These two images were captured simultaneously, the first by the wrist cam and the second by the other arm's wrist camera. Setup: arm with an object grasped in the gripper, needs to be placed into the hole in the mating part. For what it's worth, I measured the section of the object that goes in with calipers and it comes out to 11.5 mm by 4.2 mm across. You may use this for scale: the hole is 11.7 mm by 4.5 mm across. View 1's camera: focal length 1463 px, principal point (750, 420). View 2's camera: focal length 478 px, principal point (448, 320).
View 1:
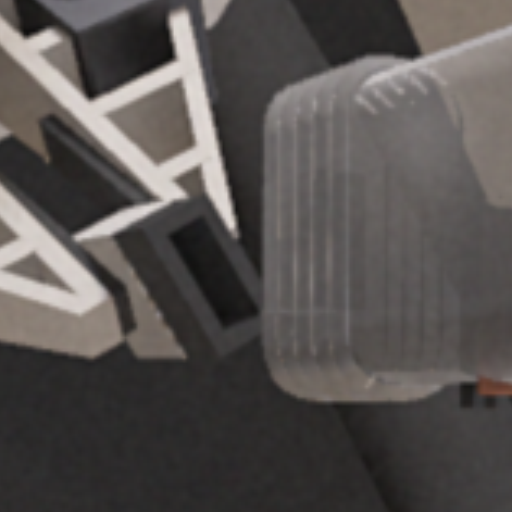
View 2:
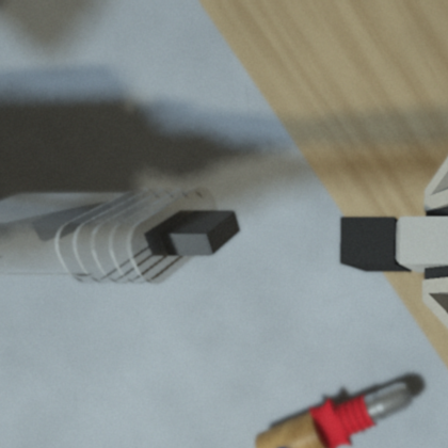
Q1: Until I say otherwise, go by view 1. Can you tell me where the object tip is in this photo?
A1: (284, 250)
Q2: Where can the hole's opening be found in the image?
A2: (214, 275)
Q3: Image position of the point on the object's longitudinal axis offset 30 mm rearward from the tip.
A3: (454, 219)
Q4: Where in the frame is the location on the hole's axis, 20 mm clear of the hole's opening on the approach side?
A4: (300, 266)
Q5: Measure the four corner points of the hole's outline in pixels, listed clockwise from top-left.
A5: (166, 235), (203, 214), (261, 313), (226, 334)
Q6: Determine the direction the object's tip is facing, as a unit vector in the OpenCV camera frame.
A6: [-0.66, -0.01, 0.75]
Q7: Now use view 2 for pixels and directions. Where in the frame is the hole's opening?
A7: (354, 246)
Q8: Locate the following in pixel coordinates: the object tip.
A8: (224, 232)
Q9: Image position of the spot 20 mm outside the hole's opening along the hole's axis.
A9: (251, 246)
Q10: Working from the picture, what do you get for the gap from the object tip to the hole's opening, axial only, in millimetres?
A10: 23.9 mm
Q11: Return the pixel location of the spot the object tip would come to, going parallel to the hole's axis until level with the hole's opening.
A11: (349, 232)
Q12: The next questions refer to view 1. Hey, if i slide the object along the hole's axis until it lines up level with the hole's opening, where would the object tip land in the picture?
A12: (183, 262)
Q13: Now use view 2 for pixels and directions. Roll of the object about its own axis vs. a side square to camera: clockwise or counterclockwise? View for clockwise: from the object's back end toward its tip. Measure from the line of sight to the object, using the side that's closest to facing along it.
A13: clockwise
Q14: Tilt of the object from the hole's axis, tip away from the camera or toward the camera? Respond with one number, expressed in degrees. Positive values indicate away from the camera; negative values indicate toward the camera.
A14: 1
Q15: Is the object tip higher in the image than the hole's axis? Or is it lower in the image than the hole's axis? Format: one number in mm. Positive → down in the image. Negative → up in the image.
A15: -2.6
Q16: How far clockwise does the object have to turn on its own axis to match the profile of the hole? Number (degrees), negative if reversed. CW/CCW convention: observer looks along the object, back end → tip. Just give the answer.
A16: -33
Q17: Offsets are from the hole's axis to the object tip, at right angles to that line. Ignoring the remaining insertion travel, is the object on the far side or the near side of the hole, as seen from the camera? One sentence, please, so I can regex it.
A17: It is on the near side.
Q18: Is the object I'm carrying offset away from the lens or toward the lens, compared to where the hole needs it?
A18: It's offset toward the lens.
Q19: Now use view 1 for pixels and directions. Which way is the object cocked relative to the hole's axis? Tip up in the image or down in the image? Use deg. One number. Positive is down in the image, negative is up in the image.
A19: 1
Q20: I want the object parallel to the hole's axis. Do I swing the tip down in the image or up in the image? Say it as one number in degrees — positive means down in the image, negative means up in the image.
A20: -1
